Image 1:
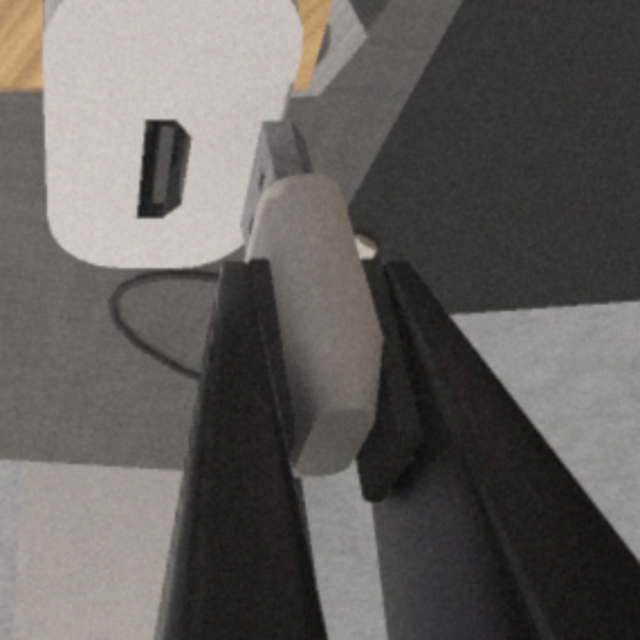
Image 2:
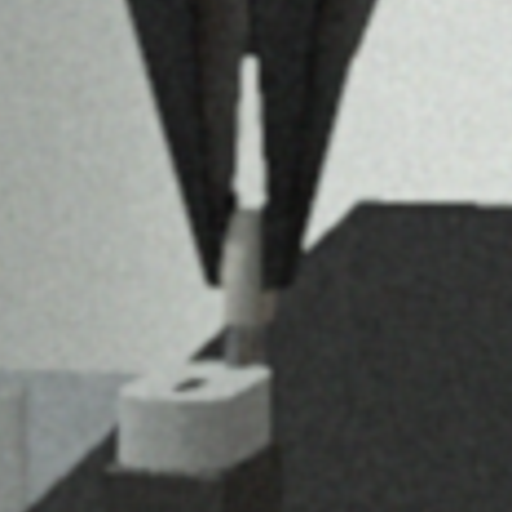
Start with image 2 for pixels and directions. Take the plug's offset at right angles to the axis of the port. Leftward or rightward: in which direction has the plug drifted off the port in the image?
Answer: Rightward

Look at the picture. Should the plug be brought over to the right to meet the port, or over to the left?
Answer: left

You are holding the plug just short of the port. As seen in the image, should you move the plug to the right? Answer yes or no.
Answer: No

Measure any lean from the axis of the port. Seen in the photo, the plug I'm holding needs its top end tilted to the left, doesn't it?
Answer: Yes
